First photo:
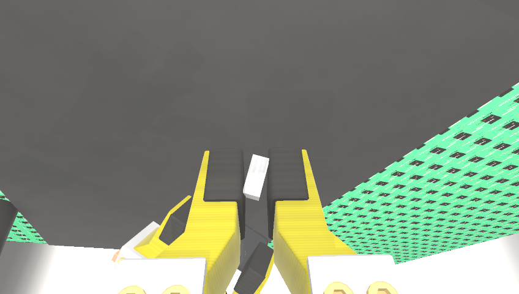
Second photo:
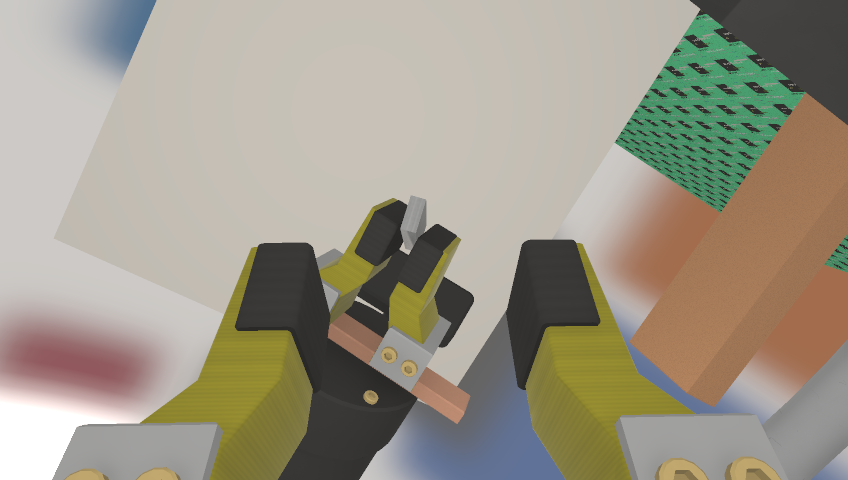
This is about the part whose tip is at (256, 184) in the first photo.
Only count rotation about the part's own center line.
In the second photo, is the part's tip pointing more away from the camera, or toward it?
toward

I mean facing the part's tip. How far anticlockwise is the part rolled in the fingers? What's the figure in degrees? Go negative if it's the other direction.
16

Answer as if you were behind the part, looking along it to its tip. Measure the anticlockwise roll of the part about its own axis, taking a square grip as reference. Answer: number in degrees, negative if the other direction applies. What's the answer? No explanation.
-16

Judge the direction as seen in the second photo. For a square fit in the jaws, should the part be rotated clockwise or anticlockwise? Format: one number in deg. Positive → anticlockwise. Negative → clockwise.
-16
